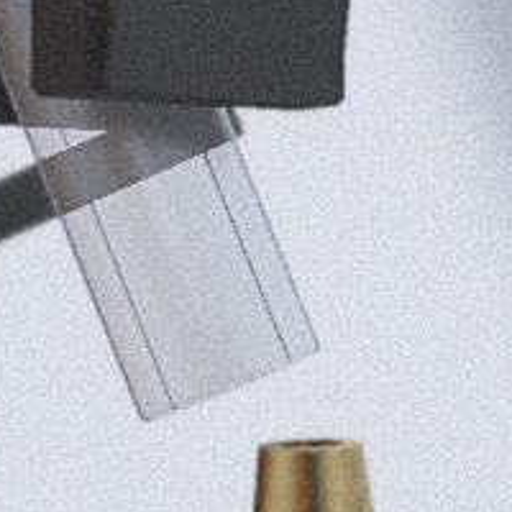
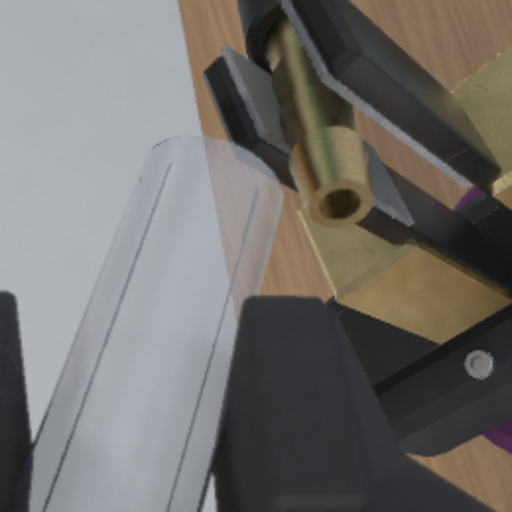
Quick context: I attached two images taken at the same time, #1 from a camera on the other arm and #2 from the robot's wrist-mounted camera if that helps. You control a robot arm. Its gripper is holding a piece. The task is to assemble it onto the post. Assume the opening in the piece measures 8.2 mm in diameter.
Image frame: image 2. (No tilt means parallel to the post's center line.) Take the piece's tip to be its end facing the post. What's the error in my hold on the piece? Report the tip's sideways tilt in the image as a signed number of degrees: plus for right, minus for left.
20°
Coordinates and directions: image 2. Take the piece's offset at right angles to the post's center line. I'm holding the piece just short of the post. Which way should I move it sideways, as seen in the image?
Right.
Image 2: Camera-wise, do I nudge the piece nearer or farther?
farther
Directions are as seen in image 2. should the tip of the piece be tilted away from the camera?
yes
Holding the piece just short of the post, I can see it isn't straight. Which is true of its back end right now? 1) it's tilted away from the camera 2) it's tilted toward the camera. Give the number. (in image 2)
1
